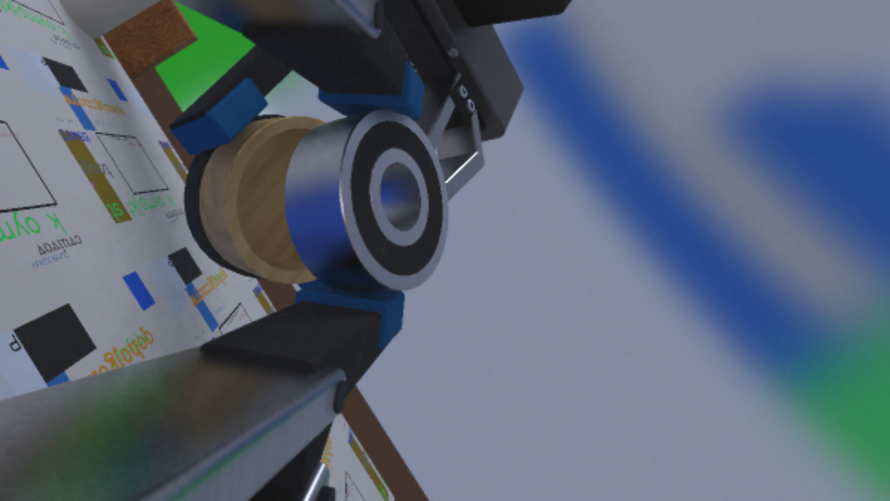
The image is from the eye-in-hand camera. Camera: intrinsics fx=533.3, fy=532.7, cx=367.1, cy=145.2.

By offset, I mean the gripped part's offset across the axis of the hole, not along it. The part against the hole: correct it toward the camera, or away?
away

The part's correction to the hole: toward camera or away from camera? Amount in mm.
Away from camera, 5.3 mm.

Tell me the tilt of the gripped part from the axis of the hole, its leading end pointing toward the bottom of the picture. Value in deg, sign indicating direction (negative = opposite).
+11

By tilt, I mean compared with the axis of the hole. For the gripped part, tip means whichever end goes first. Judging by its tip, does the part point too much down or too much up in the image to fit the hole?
down

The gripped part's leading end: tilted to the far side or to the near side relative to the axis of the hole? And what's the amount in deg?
11 degrees to the near side
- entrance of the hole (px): [303, 199]
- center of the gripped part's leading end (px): [347, 204]
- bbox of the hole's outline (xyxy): [237, 128, 359, 271]
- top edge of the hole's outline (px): [312, 129]
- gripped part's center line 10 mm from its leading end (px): [378, 199]
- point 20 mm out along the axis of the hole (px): [342, 204]
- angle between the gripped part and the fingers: 66 degrees
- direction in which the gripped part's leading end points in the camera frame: [-0.77, 0.18, 0.61]
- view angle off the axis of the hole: 32 degrees
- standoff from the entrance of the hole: 29.5 mm
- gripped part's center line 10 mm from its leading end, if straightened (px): [372, 207]
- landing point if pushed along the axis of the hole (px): [288, 197]
